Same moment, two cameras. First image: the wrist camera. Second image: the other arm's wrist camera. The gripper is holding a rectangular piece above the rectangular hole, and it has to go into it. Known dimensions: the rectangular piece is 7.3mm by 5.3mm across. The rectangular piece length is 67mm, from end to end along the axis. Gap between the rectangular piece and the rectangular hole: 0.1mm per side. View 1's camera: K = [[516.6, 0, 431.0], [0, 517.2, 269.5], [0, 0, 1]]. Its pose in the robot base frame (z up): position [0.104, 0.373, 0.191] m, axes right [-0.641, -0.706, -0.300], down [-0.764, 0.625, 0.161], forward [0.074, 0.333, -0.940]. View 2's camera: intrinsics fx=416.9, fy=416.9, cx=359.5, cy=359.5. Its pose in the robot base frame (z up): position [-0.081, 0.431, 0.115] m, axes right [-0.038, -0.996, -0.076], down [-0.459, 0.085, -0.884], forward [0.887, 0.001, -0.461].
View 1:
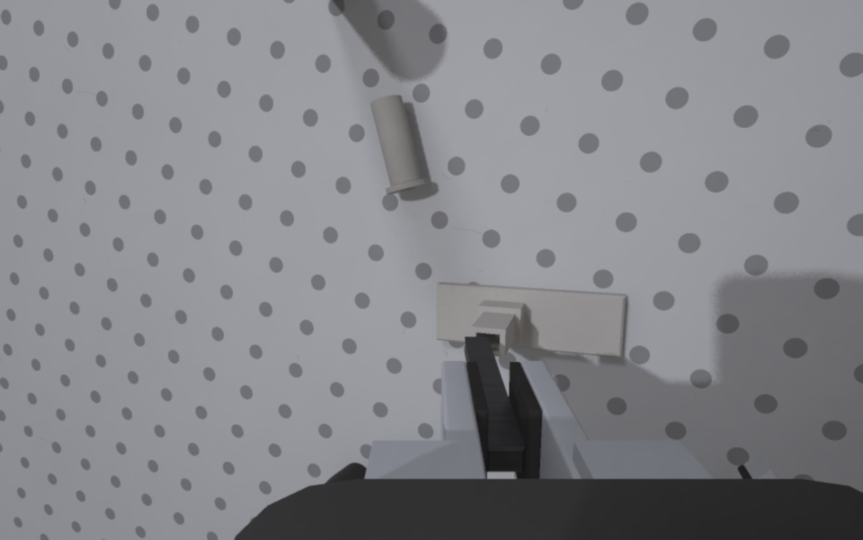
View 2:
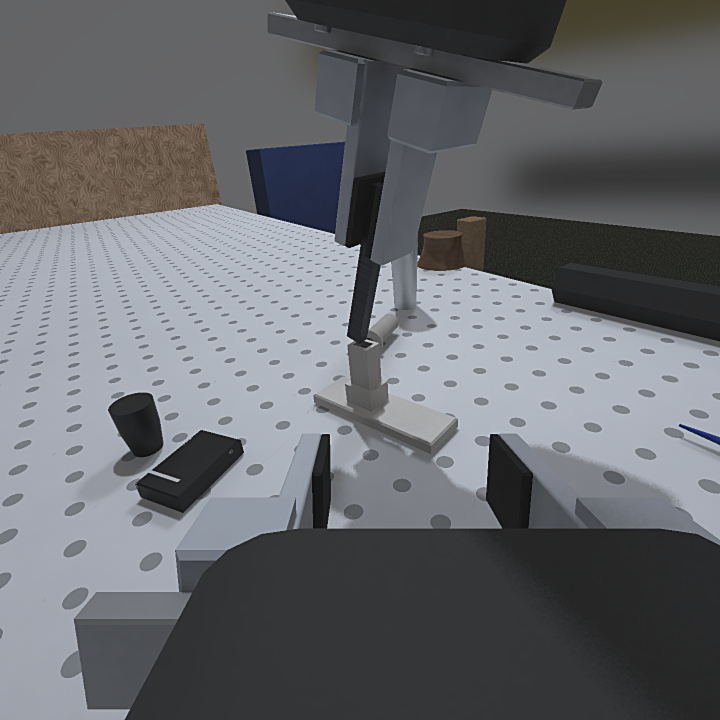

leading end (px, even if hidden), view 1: (476, 344)
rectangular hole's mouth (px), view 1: (487, 341)
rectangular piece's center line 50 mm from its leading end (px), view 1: (495, 419)
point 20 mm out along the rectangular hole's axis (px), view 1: (473, 362)
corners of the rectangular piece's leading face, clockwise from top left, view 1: (466, 337), (486, 337), (485, 350), (466, 350)
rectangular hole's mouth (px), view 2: (363, 344)
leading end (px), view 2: (356, 338)
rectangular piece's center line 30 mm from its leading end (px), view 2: (366, 279)
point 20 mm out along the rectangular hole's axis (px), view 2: (359, 301)
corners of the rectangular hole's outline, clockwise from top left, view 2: (352, 344), (360, 339), (373, 343), (365, 348)
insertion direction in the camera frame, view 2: [0.08, 0.88, 0.46]
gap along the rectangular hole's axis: 2.1 mm
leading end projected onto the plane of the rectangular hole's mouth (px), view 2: (356, 342)
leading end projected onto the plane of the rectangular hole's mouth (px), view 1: (477, 342)
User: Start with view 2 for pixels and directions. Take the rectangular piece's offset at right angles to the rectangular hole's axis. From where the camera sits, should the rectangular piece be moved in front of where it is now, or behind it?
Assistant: in front
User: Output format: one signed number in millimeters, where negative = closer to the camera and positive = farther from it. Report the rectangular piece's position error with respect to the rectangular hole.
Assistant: 1.9
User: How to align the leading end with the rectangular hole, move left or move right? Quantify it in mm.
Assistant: right, 2.8 mm
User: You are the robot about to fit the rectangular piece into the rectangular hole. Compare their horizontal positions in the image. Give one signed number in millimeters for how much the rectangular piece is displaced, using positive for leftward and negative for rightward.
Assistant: +2.8 mm
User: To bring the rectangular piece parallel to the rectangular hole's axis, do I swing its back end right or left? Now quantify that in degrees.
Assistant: left, 12 deg
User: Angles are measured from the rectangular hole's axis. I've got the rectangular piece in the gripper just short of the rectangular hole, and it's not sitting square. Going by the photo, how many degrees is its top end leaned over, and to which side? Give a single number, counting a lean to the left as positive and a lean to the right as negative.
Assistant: -12°
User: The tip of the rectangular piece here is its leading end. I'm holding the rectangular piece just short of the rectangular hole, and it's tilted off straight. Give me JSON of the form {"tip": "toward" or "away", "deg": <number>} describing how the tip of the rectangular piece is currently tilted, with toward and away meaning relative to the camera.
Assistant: {"tip": "away", "deg": 13}
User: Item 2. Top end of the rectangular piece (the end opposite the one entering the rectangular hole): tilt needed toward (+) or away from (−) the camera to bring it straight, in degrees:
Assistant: -13°
